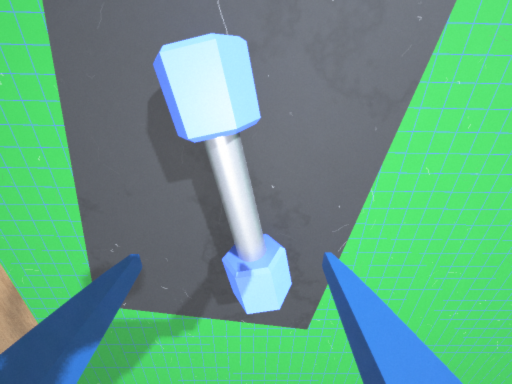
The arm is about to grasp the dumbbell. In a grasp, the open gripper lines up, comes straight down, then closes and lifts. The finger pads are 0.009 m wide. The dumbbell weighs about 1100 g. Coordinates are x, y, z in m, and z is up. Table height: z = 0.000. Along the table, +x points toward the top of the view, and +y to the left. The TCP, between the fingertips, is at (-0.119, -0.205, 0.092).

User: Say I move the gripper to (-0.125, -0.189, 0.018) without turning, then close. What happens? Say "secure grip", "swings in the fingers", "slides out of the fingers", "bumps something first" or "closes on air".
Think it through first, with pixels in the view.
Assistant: Open fingertips: (165, 197) and (273, 196)
Their height above the table: 0.018 m
Way in: clear.
The fingers overlap it by 0.018 m from their tips.
Width at the pads: 0.025 m
Once gripped, the pads press on it about 10° from head-on.
Weight: about 1100 g
Center of mass: (238, 199), 0.001 m horizontally from the middle of where it's gripped
The pads can hold that.
Answer: secure grip
